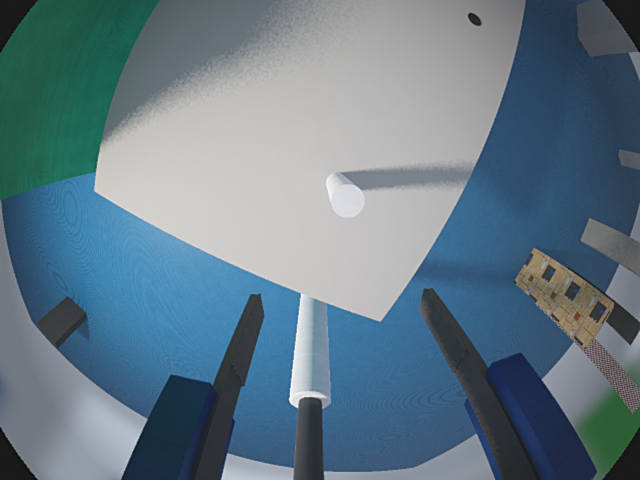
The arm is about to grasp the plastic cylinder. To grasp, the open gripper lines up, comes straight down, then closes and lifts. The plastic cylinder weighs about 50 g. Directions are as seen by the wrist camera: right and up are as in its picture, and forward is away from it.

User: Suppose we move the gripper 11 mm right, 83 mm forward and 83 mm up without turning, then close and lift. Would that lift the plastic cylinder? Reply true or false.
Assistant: false
